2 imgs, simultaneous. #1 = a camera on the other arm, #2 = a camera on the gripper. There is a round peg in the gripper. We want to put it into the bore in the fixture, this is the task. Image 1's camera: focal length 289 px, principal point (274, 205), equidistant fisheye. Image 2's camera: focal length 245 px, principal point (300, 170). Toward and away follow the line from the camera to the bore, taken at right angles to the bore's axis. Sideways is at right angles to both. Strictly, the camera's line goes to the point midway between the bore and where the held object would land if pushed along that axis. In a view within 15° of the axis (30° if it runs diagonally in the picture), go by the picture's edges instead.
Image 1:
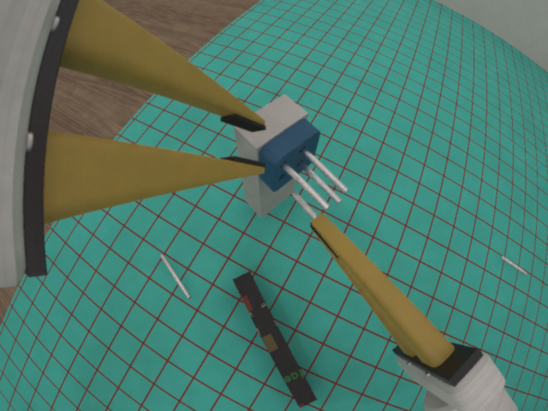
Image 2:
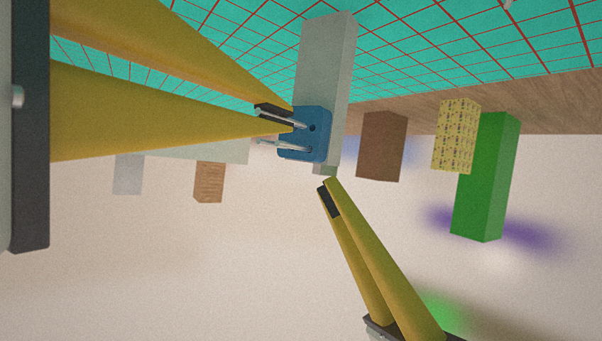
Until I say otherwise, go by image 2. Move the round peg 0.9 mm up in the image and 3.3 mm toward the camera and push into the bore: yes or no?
No. That move goes the wrong way. Swing the round peg's tail end 4 degrees away from the camera, pivoting on its tip. Move the round peg 0.9 mm up in the image and 3.3 mm away from the camera. Then guide it straight in.
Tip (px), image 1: (293, 192)
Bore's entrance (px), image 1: (282, 176)
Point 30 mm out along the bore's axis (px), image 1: (312, 207)
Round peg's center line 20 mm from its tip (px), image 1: (312, 214)
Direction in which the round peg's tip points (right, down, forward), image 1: [-0.61, -0.73, 0.31]
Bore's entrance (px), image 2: (312, 127)
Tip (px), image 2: (305, 126)
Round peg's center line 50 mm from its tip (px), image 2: (260, 112)
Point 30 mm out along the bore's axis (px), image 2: (289, 120)
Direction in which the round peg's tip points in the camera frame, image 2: [0.51, 0.01, 0.86]
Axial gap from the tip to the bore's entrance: 14.7 mm
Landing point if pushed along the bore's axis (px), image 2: (315, 130)
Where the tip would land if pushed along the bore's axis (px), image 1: (278, 178)
